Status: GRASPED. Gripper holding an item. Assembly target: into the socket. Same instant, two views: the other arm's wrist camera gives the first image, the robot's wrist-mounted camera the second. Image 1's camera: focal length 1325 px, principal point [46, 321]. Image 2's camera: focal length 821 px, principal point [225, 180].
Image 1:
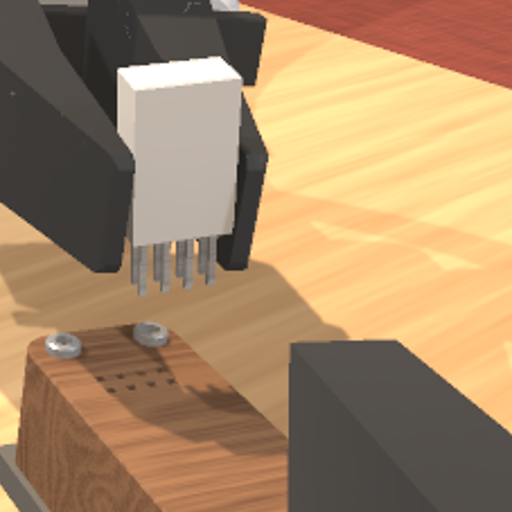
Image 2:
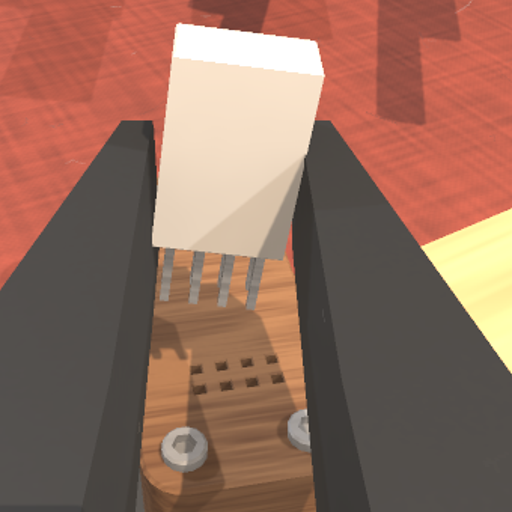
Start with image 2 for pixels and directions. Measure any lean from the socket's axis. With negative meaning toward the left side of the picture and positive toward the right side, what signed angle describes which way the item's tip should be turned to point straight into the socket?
+8°
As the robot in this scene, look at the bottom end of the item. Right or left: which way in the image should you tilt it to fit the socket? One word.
right
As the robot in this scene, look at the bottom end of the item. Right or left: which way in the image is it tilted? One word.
left
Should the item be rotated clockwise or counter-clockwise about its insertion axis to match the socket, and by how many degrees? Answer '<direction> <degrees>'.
counter-clockwise 10
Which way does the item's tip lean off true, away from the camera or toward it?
Toward
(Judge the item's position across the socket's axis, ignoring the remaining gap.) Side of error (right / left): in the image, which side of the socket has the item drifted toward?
Left
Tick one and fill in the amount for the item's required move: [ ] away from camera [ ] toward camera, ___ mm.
Away from camera, 1.0 mm
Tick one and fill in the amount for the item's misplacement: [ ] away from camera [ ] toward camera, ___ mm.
Toward camera, 1.0 mm
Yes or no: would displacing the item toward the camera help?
No
